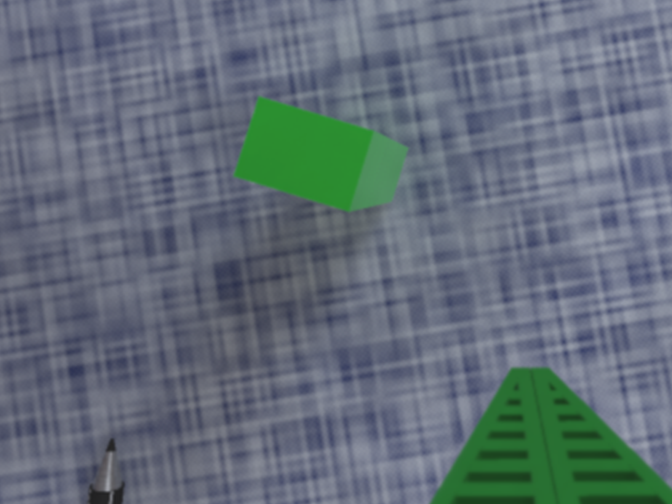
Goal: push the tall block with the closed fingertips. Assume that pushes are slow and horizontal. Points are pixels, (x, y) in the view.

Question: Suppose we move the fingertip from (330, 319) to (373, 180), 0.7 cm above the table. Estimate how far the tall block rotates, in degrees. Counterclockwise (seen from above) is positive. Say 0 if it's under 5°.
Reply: 25
